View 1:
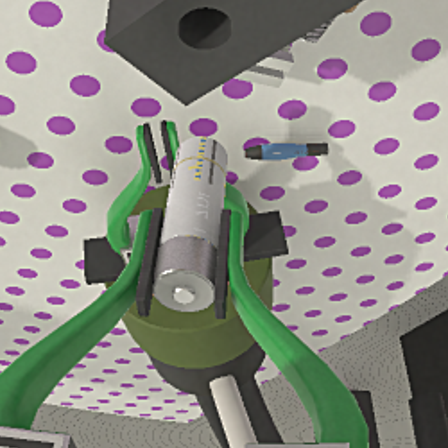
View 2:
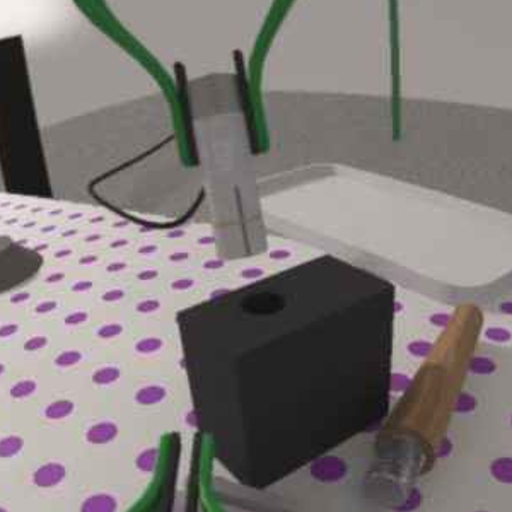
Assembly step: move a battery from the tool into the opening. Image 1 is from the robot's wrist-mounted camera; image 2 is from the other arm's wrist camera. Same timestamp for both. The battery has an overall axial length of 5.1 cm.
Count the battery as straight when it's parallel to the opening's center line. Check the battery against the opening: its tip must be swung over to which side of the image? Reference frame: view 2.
Left
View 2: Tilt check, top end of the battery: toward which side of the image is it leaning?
Left
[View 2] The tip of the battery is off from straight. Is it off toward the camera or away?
toward
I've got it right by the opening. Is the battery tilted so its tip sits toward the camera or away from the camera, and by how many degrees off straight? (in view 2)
Tip toward the camera, 16°
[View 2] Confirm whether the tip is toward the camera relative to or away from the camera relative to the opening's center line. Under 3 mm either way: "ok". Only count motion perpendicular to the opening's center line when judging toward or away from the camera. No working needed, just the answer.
Toward
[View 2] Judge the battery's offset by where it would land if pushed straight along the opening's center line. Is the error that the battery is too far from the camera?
No
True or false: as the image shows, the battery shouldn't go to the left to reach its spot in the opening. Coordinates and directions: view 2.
True
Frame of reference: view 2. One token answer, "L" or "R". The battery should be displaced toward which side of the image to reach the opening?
R
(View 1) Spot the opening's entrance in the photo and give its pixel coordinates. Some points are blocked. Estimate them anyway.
[205, 29]
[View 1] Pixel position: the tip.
[202, 156]
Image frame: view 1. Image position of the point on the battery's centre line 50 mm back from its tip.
[184, 292]
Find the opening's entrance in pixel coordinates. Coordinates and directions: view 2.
[263, 303]
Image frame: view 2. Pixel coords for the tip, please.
[243, 255]
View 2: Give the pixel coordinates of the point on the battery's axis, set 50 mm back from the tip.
[210, 78]
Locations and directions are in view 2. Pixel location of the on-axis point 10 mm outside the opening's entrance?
[261, 276]
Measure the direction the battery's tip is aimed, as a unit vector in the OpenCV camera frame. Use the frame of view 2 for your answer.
[0.17, 0.94, 0.28]
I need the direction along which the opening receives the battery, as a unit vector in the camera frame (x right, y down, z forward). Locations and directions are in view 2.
[0.08, 0.84, 0.53]
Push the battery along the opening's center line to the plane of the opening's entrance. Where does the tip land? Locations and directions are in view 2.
[251, 339]
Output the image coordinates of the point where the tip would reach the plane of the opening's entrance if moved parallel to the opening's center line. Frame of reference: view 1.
[198, 84]
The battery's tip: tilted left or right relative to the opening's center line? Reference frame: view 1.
Right
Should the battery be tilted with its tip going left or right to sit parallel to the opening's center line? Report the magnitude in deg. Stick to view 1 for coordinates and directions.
Left, 6°
